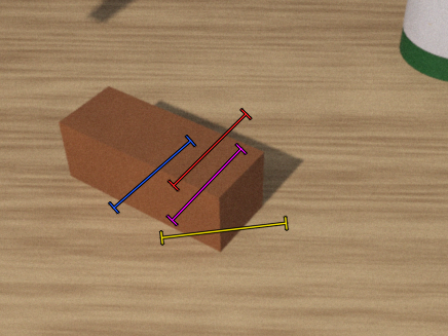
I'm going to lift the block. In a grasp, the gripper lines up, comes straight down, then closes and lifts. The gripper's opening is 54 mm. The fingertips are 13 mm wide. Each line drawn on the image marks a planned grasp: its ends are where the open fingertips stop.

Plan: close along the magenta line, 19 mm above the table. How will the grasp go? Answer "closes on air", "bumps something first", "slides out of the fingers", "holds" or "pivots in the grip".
holds
